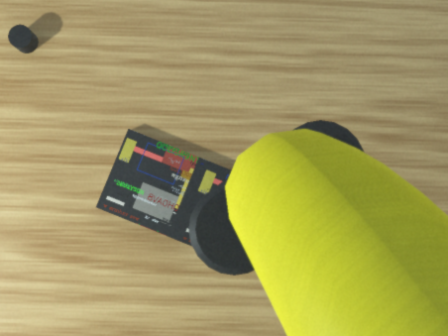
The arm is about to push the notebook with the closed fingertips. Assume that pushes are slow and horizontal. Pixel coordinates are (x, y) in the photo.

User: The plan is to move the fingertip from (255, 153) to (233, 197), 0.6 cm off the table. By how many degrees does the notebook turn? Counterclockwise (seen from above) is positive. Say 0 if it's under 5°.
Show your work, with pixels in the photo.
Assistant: In the photo, it goes mostly down.
The center of mass is at (173, 192).
The push's line passes right of the center of mass.
Pushing down, right of the center of mass, turns it clockwise.
Answer: -14
